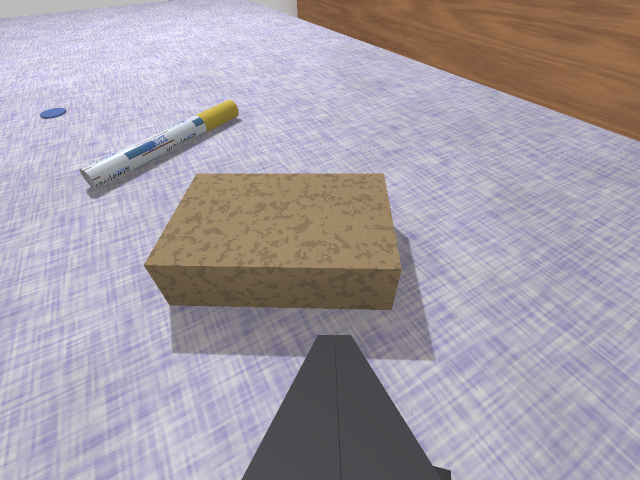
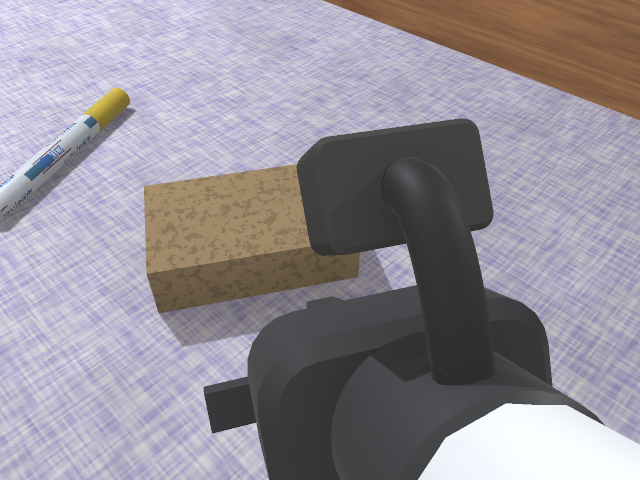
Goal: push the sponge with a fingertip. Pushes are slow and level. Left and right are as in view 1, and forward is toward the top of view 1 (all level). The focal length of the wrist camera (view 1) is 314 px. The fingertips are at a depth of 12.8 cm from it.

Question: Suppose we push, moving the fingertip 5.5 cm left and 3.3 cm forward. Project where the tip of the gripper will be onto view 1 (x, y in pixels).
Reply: [219, 283]

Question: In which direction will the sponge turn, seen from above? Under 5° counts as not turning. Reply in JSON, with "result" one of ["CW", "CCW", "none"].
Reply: {"result": "CW"}

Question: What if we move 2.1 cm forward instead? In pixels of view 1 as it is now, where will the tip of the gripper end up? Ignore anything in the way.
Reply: [332, 303]

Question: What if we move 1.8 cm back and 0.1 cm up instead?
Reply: [336, 390]

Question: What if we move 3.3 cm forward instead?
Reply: [332, 282]
